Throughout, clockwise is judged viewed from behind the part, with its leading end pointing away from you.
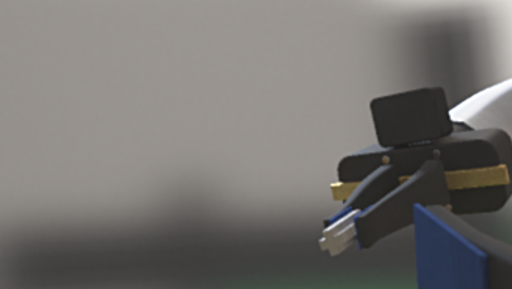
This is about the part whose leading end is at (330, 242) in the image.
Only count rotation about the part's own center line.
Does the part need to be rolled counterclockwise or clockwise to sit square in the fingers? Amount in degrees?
12 deg counterclockwise
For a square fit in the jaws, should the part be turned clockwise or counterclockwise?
Counterclockwise
